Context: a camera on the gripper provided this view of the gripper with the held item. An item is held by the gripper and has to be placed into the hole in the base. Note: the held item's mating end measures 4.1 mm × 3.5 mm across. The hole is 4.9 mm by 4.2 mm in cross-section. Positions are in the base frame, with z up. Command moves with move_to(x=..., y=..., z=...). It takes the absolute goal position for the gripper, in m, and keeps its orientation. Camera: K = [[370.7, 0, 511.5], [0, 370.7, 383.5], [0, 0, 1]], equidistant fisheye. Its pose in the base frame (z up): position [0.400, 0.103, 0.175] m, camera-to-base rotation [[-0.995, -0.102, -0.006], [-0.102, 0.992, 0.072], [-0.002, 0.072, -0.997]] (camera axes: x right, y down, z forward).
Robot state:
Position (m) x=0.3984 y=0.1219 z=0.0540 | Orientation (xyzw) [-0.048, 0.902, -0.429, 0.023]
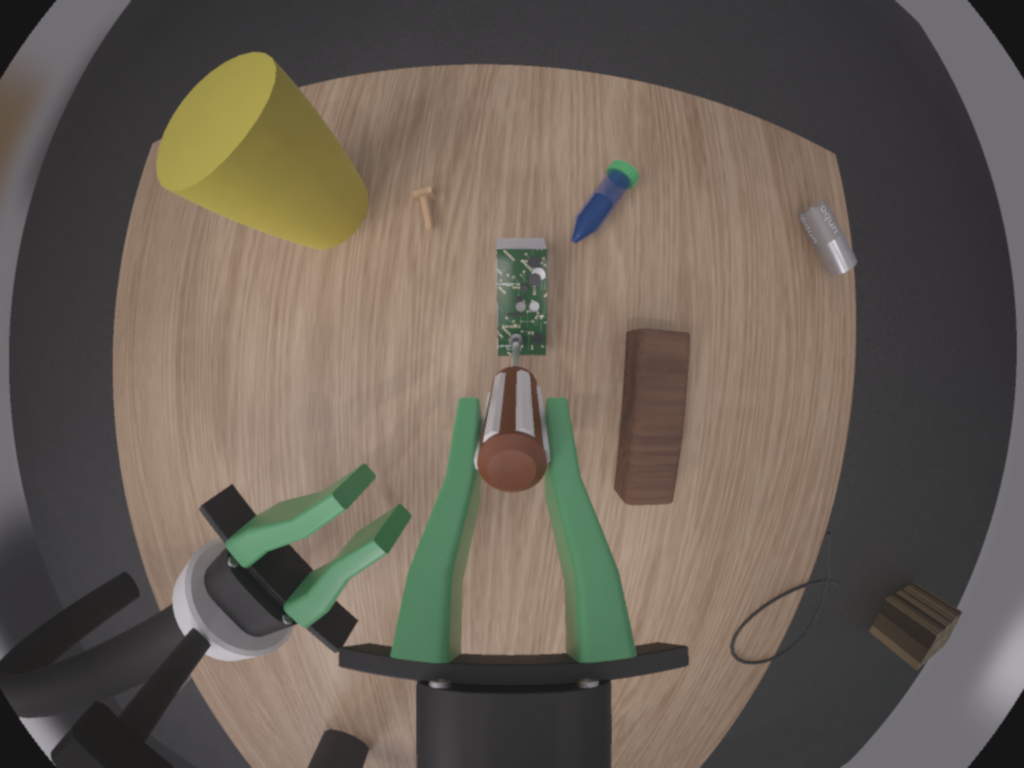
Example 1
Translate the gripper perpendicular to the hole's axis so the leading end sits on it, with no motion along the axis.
move_to(x=0.3986, y=0.1207, z=0.0544)
